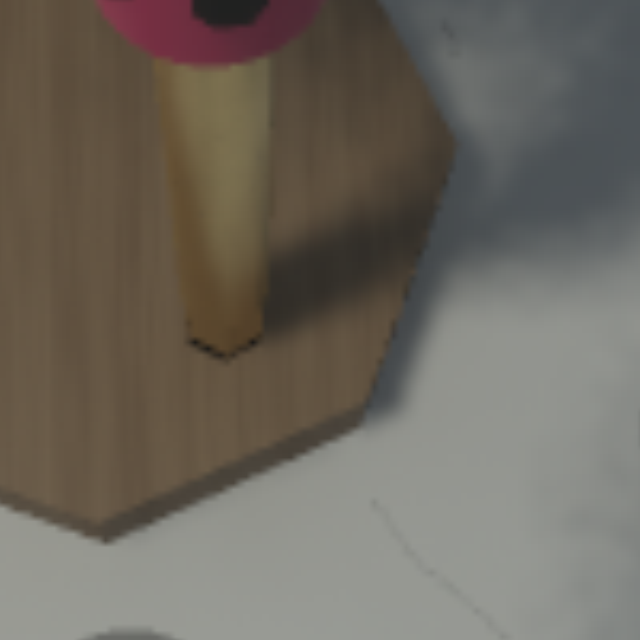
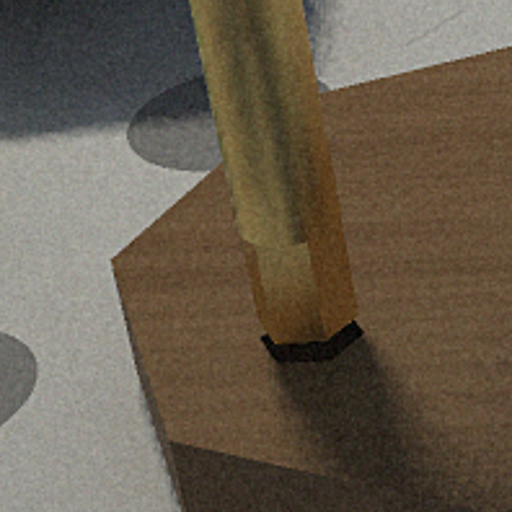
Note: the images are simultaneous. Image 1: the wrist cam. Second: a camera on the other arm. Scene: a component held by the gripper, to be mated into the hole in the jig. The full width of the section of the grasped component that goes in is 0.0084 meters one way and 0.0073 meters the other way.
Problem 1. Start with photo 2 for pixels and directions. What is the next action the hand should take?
It's lined up and straight, so guide it straight in.
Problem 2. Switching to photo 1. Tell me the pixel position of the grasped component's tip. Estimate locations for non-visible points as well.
[224, 316]
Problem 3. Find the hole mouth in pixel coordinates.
[224, 320]
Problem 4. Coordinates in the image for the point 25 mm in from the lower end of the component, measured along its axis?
[221, 233]
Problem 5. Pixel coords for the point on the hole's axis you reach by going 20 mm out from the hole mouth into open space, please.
[222, 256]
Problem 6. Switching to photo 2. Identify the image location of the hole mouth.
[312, 335]
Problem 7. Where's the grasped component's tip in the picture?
[309, 322]
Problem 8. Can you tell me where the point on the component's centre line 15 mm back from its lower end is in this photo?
[278, 165]
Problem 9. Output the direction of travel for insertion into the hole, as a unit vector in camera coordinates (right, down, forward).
[0.09, 0.86, 0.51]
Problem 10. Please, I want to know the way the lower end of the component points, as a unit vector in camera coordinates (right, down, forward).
[0.09, 0.86, 0.51]
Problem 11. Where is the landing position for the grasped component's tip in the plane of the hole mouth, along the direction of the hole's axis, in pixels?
[312, 335]
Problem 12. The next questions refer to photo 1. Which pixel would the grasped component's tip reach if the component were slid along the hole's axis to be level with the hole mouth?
[224, 320]
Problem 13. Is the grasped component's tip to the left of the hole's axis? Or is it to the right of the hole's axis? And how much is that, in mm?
0 mm
